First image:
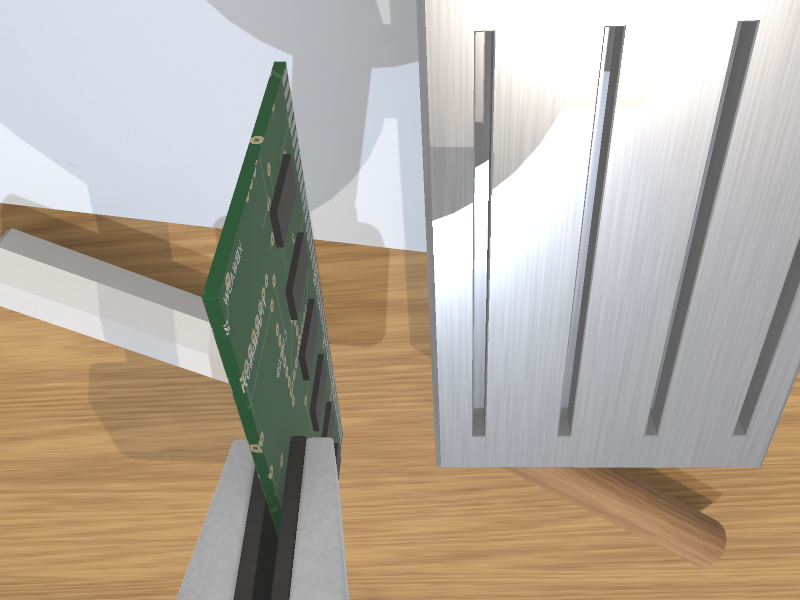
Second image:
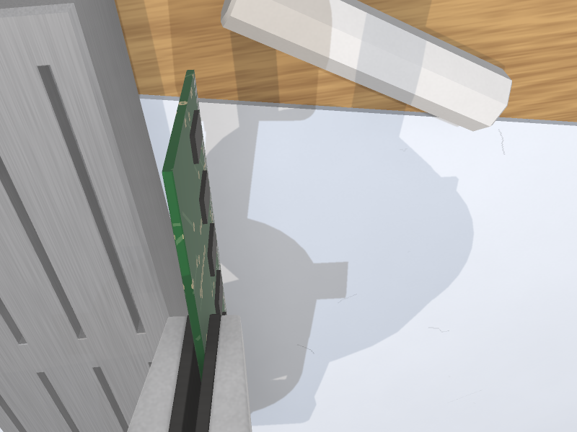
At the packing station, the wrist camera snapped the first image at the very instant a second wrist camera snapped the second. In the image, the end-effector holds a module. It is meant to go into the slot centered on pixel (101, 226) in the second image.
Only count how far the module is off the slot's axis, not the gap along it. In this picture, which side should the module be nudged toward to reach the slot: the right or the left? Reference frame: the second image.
It should be nudged toward the left.
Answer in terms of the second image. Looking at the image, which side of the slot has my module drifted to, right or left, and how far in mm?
Right, 28.4 mm
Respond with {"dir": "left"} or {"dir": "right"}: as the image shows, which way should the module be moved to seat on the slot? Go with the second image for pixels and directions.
{"dir": "left"}
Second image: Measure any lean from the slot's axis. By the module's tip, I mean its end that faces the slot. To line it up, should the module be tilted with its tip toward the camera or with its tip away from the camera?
Tilt it 6° with its tip toward the camera.
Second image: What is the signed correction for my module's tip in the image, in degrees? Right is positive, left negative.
-2°
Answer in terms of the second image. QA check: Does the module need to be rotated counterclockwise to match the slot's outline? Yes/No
Yes
